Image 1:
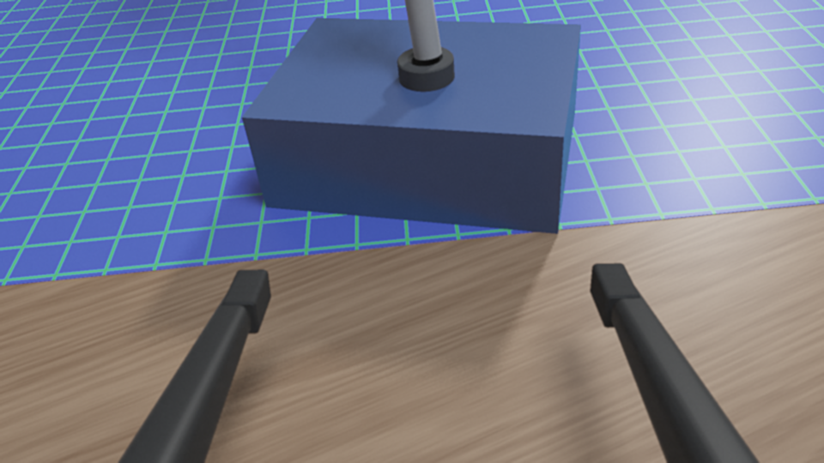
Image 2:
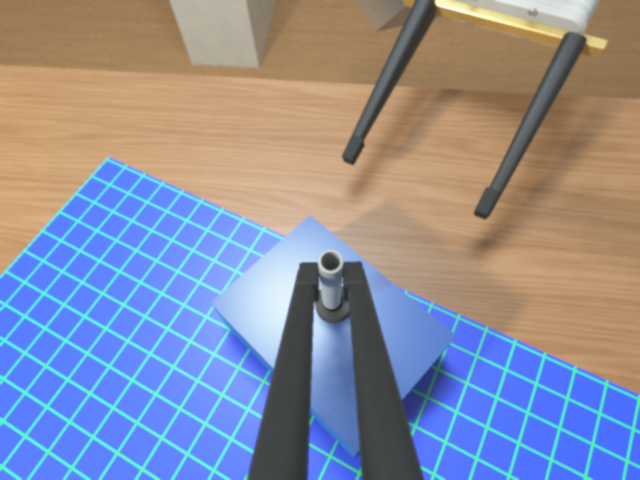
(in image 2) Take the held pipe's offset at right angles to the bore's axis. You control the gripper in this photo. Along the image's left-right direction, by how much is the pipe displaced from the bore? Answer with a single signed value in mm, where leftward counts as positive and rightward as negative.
+1 mm
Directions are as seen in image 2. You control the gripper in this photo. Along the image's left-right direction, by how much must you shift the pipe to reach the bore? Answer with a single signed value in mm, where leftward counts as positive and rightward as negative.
-1 mm
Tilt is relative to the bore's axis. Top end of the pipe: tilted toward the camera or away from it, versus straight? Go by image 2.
Toward
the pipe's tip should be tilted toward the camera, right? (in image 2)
yes
